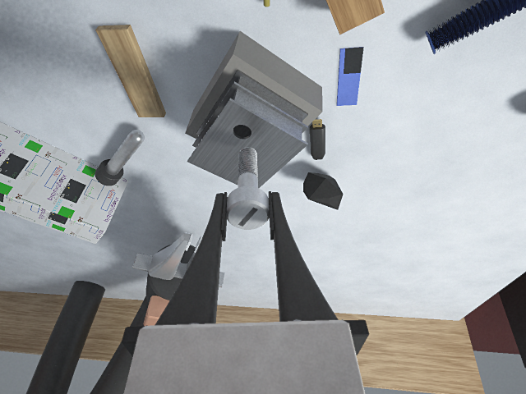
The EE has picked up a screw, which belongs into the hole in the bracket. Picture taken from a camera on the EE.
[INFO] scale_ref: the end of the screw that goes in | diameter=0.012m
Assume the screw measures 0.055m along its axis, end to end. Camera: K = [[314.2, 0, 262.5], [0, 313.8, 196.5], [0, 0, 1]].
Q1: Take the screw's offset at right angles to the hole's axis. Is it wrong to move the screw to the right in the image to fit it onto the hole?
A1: Yes
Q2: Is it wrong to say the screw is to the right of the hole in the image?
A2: No
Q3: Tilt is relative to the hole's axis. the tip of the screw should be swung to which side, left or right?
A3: right
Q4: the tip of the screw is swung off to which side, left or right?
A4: left
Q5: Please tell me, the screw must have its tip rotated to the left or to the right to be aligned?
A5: To the right.
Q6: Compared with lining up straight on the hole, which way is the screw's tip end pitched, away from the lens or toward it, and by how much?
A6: Away from the lens, 11°
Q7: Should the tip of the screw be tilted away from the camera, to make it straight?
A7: No
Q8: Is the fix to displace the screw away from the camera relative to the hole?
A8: No
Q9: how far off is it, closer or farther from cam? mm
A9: farther, 6 mm
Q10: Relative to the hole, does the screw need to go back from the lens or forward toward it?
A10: Forward toward the lens, 6 mm.
